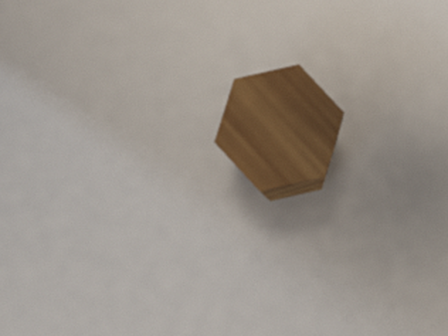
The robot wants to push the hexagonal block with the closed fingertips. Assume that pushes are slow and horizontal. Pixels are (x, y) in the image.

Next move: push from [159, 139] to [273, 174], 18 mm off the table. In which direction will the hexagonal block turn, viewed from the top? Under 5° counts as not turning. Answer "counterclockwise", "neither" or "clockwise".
counterclockwise
